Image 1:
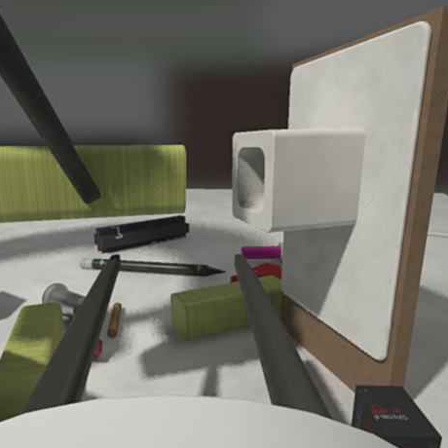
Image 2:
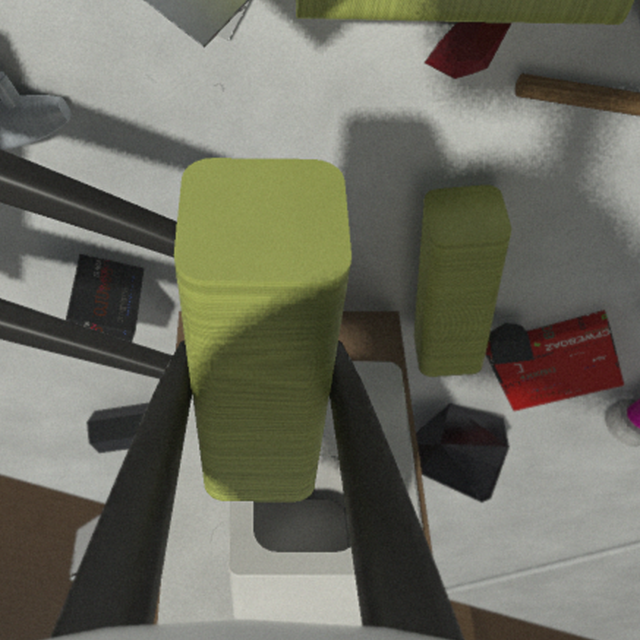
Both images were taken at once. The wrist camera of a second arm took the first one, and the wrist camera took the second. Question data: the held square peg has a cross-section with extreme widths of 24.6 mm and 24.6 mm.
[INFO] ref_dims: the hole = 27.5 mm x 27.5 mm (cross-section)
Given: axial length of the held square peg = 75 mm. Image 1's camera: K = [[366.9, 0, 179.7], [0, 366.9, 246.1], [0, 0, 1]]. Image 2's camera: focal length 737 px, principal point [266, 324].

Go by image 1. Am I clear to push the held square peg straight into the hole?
Not yet. Move the held square peg 2.2 mm down in the image and 12.1 mm farther from the camera. Then push it straight in.

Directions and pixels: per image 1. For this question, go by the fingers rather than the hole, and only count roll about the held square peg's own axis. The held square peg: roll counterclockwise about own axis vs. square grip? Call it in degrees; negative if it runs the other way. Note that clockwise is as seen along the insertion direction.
0.0
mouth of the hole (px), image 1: [249, 179]
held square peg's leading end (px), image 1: [177, 178]
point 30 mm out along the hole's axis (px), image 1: [184, 183]
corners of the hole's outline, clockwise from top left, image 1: [237, 147], [265, 147], [263, 215], [237, 206]
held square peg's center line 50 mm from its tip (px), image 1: [40, 182]
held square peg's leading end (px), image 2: [259, 450]
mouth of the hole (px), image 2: [304, 501]
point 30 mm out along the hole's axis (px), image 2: [310, 448]
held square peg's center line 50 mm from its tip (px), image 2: [261, 319]
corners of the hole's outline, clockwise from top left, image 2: [254, 455], [352, 455], [360, 552], [253, 552]
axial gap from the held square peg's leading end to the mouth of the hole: 35.7 mm
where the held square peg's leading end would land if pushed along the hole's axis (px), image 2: [260, 513]
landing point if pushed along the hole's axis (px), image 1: [262, 173]

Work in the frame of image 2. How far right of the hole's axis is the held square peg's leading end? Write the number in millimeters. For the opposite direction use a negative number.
-11.6

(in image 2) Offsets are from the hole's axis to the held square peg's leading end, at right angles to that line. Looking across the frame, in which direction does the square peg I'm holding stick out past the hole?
To the left.
